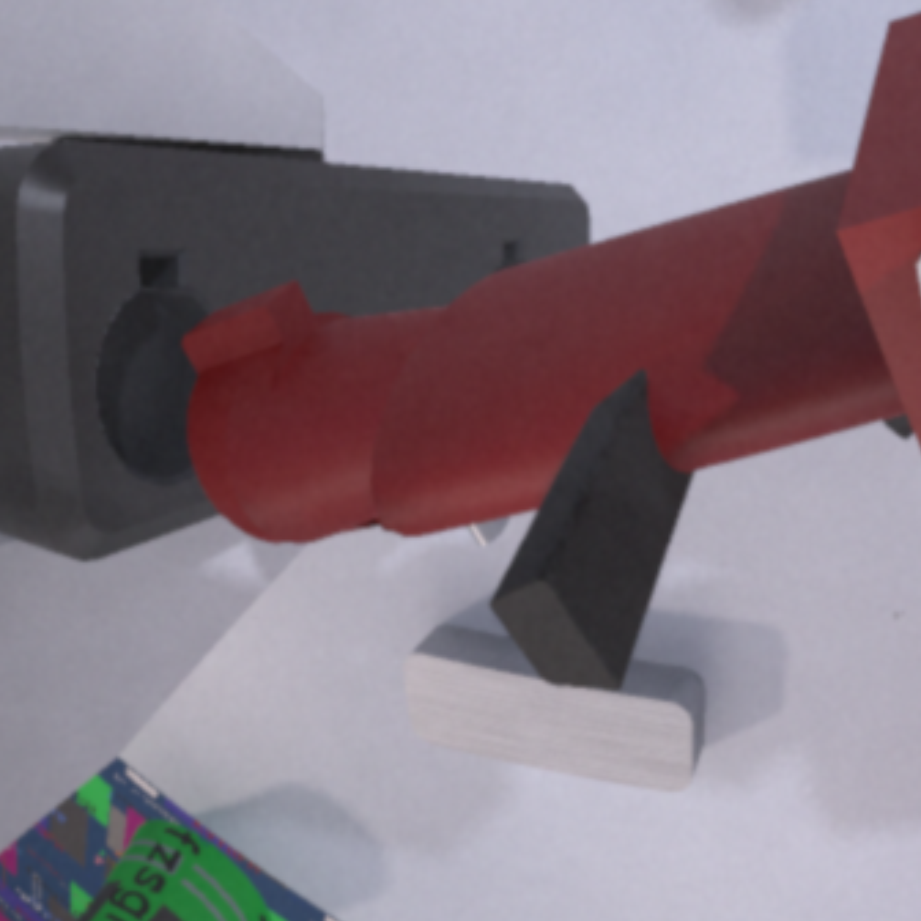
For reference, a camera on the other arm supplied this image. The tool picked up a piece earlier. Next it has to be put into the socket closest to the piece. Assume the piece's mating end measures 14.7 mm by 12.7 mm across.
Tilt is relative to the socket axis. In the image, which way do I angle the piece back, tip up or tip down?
Tip up
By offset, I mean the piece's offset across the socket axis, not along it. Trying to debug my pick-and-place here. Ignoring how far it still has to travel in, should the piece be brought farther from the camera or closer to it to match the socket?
Farther
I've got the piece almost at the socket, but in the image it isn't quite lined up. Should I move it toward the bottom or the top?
top
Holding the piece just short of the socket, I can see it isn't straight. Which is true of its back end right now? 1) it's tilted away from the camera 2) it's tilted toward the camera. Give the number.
2
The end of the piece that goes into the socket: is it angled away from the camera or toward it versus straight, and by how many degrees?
Away from the camera, 7°
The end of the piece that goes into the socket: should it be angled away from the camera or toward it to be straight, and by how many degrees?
Toward the camera, 7°
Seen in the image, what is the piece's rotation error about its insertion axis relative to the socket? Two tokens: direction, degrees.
anticlockwise 22
